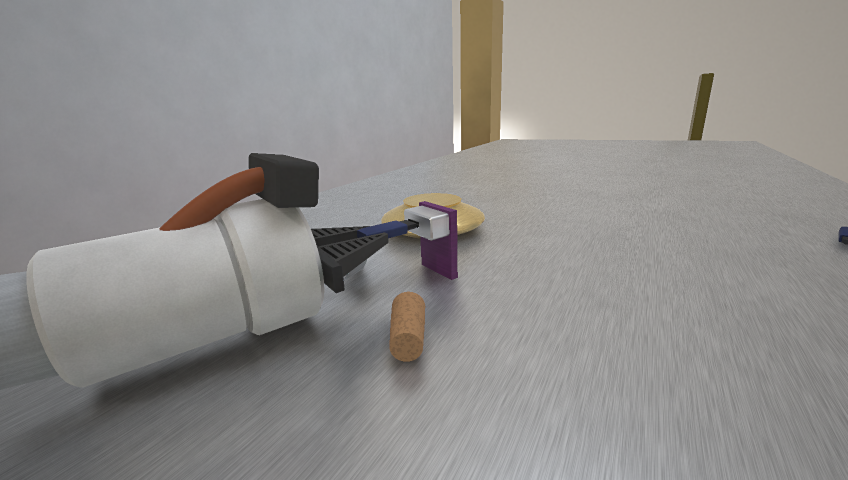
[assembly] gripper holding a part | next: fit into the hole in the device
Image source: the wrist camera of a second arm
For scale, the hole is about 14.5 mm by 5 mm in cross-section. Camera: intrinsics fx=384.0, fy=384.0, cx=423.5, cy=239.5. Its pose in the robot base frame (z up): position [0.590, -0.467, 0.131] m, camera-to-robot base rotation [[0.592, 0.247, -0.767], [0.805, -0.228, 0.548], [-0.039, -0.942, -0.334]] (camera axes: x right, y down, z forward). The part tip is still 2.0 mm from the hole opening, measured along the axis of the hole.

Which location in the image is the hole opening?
[413, 223]
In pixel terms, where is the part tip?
[411, 224]
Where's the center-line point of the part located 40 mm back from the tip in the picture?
[365, 235]
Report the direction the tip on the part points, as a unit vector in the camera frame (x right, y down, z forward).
[0.80, -0.23, 0.55]
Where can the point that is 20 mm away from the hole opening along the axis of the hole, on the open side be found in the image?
[391, 229]
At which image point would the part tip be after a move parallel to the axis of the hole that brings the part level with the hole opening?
[413, 223]
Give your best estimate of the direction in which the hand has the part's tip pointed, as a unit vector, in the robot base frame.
[0.00, 1.00, 0.00]
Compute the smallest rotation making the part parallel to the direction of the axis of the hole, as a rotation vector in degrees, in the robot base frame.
[0, 0, 0]
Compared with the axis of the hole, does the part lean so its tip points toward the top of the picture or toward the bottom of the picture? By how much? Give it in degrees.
0 degrees
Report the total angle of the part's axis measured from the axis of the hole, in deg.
0 degrees
